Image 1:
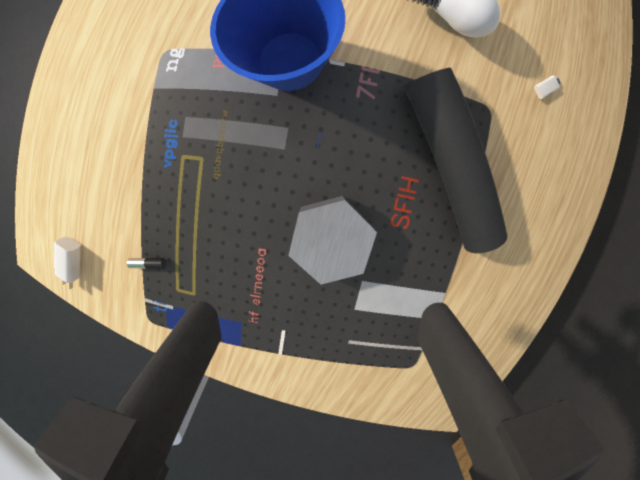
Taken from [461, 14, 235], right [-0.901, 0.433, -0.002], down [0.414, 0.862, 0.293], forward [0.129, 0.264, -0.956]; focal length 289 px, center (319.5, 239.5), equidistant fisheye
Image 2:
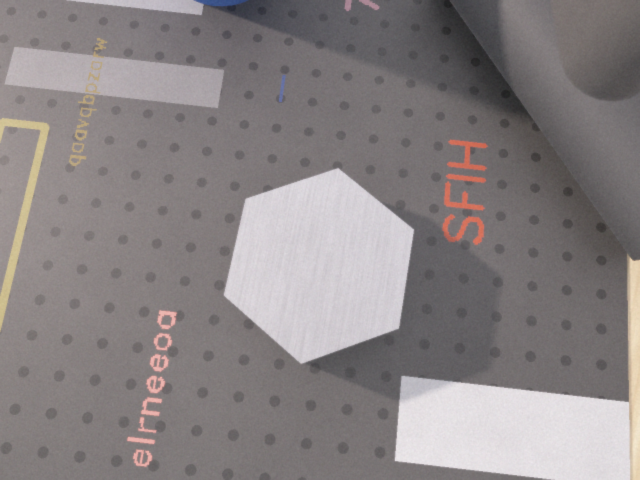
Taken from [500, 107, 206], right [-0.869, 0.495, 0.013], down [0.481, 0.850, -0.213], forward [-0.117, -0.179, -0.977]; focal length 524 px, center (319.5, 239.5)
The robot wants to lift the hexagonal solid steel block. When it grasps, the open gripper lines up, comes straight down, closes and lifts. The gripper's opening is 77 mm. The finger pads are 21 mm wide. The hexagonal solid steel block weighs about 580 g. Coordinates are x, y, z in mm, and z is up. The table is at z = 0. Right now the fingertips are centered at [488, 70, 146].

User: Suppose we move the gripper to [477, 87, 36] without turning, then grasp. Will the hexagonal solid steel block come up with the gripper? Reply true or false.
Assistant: false
